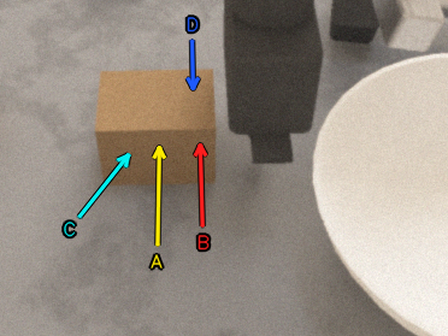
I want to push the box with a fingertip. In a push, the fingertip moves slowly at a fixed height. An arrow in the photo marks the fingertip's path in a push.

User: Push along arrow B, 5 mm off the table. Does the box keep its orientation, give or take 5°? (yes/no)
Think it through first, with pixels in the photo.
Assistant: The push goes from [202, 225] to [200, 145].
In the photo, it goes mostly up.
The center of mass is at [158, 127]. Projected to the push's height, it's at [159, 149].
The push's line passes right of the center of mass.
Pushing up, right of the center of mass, turns it counterclockwise.
Answer: no
